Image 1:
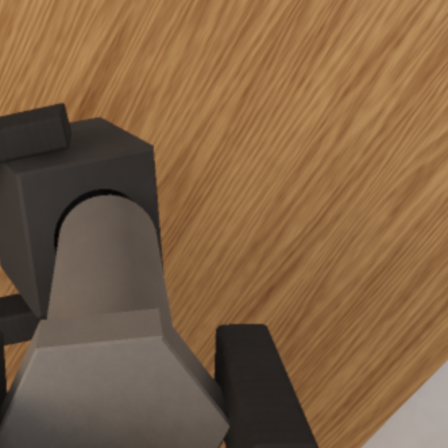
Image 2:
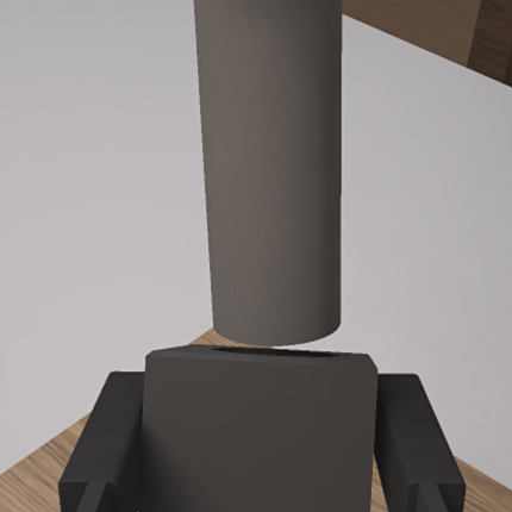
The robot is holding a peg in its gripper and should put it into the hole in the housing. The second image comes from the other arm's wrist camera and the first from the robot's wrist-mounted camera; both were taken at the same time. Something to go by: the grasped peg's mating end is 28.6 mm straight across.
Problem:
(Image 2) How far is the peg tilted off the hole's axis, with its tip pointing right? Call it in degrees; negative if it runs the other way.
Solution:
4
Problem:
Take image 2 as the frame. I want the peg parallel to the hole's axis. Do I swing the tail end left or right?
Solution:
Right
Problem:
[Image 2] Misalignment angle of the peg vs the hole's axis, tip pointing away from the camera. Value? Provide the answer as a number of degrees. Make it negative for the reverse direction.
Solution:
20
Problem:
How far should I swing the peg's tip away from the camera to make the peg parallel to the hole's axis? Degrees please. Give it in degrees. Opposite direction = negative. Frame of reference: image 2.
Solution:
-20
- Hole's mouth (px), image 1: (99, 235)
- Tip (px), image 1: (108, 242)
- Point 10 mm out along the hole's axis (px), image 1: (112, 246)
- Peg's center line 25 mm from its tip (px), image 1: (108, 274)
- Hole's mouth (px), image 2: (275, 352)
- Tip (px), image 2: (277, 322)
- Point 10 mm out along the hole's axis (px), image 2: (278, 307)
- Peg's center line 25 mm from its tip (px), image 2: (273, 212)
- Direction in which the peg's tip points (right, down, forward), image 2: [0.02, 0.94, 0.35]
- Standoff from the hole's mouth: 7 mm
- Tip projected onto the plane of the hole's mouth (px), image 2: (275, 352)
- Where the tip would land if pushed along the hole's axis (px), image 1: (99, 235)
